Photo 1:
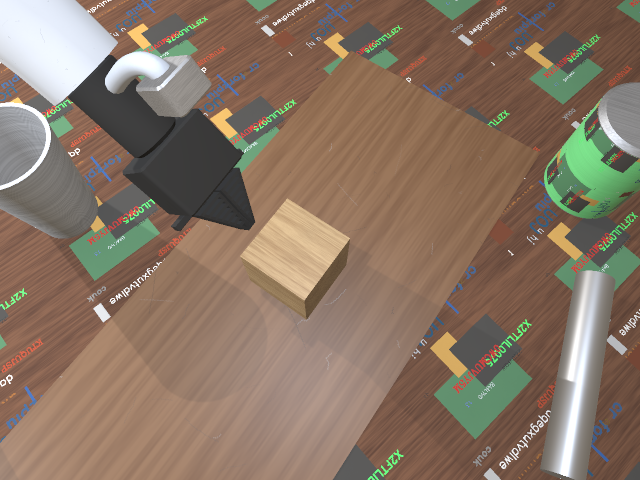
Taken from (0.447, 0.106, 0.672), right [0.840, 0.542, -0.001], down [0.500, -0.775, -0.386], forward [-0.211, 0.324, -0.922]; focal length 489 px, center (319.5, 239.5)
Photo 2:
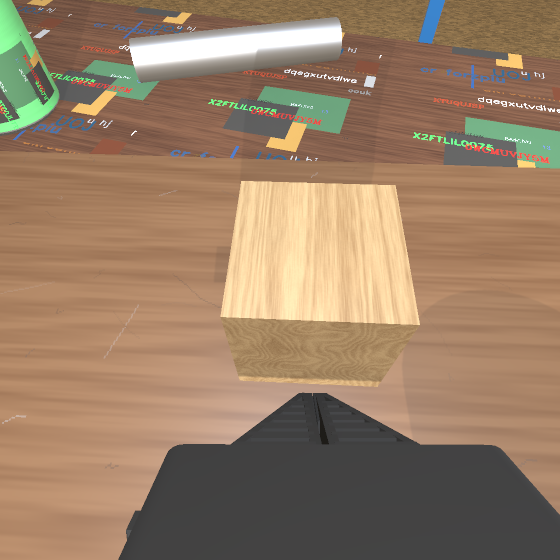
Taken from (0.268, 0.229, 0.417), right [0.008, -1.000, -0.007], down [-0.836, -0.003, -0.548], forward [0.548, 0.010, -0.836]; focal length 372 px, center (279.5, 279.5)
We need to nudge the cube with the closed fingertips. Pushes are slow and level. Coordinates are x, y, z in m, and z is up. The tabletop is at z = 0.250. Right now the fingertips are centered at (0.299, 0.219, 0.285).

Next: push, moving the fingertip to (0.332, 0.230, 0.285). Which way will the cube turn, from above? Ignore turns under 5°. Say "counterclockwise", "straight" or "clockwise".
clockwise
